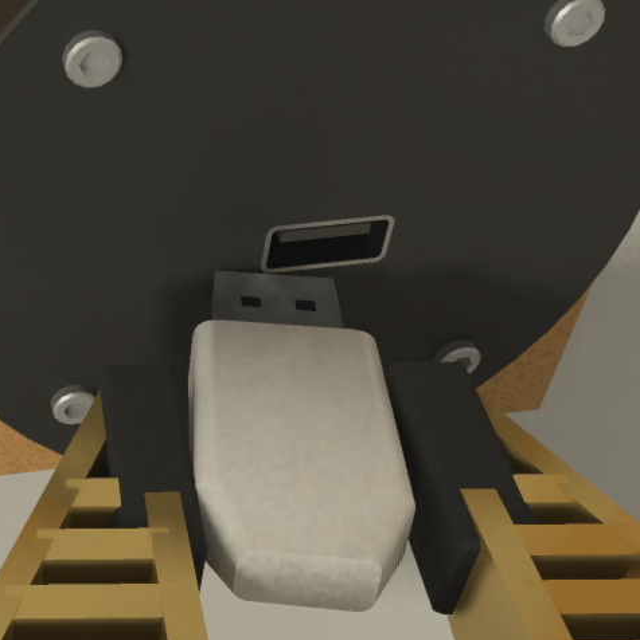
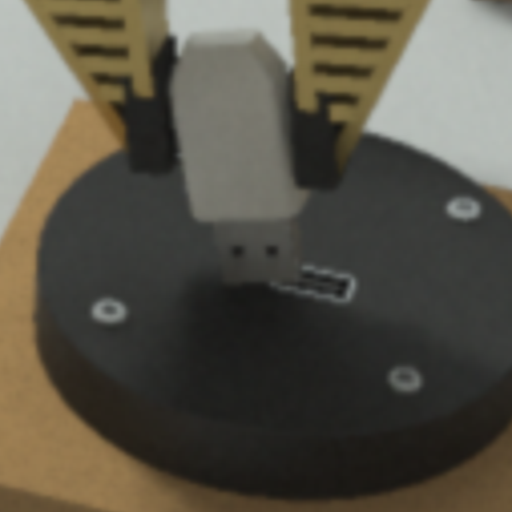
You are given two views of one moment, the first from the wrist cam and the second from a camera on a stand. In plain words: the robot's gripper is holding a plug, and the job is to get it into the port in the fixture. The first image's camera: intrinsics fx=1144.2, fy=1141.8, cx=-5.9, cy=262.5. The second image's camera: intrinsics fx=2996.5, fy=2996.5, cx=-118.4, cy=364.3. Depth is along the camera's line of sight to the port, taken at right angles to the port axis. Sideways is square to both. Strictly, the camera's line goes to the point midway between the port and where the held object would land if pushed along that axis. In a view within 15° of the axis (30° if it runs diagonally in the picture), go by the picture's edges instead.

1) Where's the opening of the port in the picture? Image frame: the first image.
[327, 244]

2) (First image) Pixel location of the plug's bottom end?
[271, 291]

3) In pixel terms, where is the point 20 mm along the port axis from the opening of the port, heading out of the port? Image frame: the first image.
[409, 379]

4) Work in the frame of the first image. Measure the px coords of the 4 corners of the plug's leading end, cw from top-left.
[215, 269], [334, 277], [327, 313], [211, 305]

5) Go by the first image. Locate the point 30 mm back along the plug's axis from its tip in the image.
[295, 489]

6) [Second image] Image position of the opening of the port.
[308, 280]

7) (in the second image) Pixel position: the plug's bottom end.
[264, 277]

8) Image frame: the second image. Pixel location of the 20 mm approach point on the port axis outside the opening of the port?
[321, 176]

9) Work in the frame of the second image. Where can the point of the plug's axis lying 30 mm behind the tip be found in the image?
[232, 99]

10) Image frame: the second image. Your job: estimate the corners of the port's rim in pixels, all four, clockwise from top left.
[272, 262], [352, 279], [345, 299], [264, 281]

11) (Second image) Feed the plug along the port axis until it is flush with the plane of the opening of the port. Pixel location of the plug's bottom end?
[263, 287]

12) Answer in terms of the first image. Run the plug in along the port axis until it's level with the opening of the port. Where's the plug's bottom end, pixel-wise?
[265, 279]

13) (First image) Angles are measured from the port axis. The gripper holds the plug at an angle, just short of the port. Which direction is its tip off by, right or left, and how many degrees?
Right, 10.3 degrees

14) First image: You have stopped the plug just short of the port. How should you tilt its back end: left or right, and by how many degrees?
Right, 10.3°

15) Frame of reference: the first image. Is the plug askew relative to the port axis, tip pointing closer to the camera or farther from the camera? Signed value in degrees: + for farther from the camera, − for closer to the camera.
15.1

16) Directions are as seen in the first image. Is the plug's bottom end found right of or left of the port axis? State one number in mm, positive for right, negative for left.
-7.3

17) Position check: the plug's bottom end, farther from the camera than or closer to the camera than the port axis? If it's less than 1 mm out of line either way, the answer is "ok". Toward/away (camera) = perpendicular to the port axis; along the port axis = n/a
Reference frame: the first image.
ok

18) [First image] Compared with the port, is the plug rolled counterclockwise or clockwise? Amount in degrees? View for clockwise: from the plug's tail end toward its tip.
0.0 degrees

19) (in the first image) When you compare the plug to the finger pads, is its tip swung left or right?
right

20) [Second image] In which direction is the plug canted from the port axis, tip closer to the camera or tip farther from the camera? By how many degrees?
closer, 10.6 degrees

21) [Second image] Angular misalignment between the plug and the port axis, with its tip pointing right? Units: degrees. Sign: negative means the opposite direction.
14.9

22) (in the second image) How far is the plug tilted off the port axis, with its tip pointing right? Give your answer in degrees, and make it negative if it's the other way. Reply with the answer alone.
14.9
